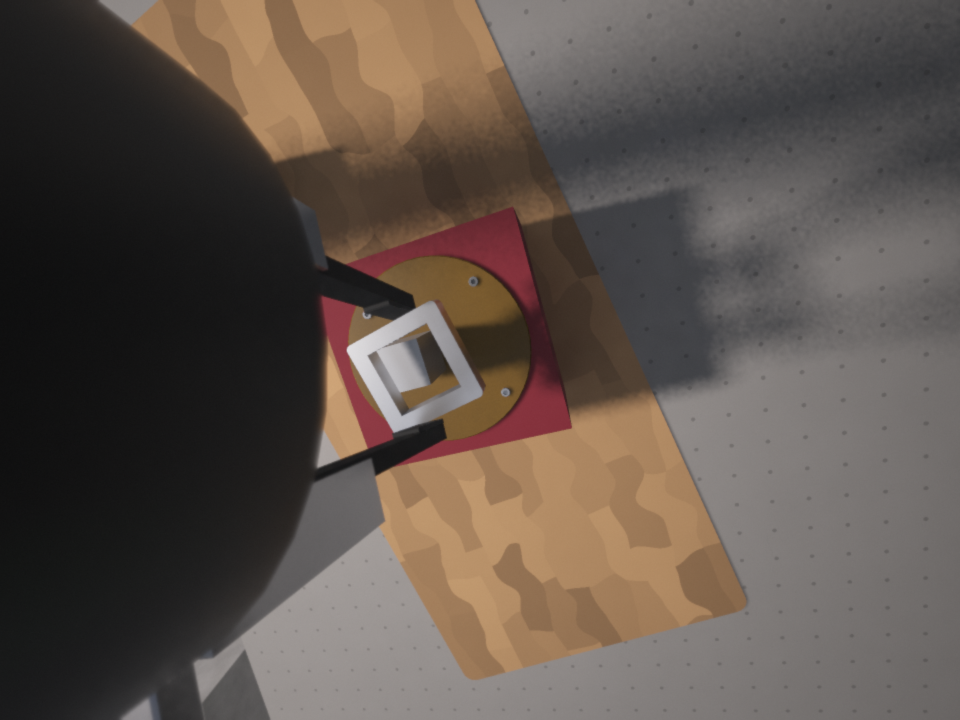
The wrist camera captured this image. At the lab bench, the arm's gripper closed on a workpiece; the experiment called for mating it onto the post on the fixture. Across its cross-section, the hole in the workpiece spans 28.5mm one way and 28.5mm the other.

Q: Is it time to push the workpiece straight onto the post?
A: Not yet. Twist the workpiece 11.6 degrees clockwise, as seen from its rear end. Shift the workpiece 12.6 mm left and 3.8 mm down in the image. Then guide it straight on.
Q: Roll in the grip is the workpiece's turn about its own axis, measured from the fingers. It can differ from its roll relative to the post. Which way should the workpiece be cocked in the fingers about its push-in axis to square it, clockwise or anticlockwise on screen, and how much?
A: clockwise, 11.8°
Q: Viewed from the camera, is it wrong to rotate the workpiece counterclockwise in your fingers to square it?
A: Yes
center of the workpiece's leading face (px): (420, 365)
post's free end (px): (401, 367)
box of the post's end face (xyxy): [372, 338, 430, 395]
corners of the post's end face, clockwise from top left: (372, 350), (416, 338), (430, 384), (387, 395)
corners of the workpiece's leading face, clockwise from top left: (355, 344), (439, 297), (487, 388), (403, 428)
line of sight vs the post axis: 22.9 degrees
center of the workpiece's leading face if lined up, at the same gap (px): (392, 373)
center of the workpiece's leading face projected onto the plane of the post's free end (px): (428, 360)
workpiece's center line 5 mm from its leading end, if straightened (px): (417, 368)
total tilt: 0.3 degrees
